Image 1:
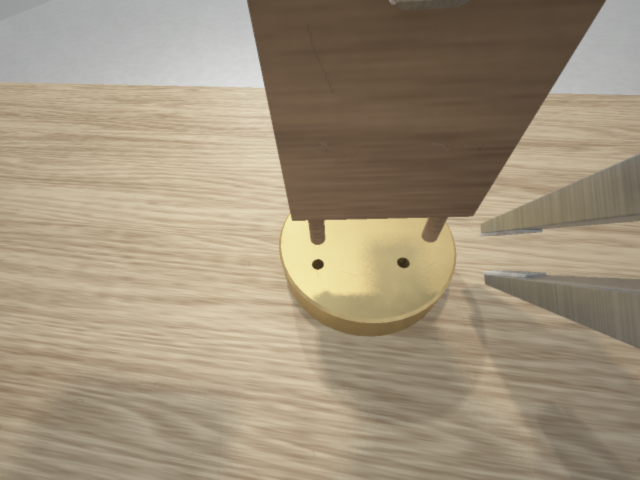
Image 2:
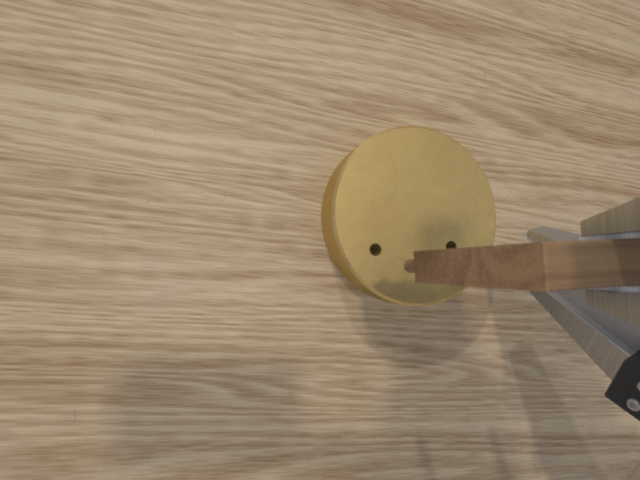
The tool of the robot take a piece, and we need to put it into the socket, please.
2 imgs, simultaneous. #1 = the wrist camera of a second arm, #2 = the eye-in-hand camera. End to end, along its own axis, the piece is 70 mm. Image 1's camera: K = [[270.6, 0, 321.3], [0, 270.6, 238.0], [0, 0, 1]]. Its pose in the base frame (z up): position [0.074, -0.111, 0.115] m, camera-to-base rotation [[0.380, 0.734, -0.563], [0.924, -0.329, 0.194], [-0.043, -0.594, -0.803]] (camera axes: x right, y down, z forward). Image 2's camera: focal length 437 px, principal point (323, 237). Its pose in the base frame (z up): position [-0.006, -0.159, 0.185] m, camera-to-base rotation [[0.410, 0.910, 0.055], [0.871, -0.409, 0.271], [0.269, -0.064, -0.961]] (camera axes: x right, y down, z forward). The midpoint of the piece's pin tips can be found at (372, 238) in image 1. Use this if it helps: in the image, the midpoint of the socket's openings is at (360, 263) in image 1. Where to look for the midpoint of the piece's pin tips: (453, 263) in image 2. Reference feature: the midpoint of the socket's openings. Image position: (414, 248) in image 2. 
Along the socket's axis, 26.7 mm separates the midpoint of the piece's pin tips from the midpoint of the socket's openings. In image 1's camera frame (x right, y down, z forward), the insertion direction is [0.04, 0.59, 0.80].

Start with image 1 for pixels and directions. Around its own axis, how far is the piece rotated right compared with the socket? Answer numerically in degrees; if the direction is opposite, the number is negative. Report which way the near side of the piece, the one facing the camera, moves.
0
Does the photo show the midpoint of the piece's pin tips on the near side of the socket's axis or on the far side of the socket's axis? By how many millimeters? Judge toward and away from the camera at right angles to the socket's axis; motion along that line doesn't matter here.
Near side, 6.4 mm
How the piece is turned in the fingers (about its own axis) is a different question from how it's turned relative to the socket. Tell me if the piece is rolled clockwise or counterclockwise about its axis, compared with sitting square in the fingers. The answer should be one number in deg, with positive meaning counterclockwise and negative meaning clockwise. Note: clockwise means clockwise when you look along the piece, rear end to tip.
0
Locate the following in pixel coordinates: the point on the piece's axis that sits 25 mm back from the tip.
(383, 179)
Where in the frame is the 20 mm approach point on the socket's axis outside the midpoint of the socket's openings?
(364, 234)
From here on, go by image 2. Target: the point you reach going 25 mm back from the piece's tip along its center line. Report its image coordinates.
(498, 263)
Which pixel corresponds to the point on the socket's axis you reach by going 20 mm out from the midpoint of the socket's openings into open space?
(439, 245)
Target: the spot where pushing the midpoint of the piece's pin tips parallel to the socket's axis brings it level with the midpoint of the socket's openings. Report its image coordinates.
(418, 264)
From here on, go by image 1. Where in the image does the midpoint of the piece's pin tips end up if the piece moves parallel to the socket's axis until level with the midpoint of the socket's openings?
(365, 278)
